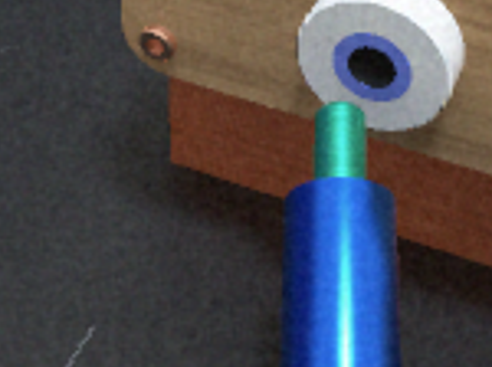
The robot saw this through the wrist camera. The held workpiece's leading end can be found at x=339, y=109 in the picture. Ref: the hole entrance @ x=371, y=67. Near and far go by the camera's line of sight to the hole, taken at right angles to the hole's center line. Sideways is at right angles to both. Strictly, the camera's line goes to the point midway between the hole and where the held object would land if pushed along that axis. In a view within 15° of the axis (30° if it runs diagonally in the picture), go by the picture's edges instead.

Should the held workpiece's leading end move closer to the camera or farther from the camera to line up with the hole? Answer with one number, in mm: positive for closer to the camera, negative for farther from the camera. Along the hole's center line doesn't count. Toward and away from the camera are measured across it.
+2
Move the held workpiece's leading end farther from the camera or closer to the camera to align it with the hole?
Closer
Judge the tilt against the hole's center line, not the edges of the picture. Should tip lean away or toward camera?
away
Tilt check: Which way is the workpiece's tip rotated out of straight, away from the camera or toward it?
The tip is rotated 12° toward the camera.
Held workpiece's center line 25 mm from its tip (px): x=340, y=337
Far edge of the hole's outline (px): x=362, y=84
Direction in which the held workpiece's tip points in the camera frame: [0.00, -0.79, 0.61]
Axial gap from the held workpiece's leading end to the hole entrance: 7 mm
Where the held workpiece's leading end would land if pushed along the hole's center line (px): x=360, y=73
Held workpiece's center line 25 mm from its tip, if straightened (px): x=246, y=275
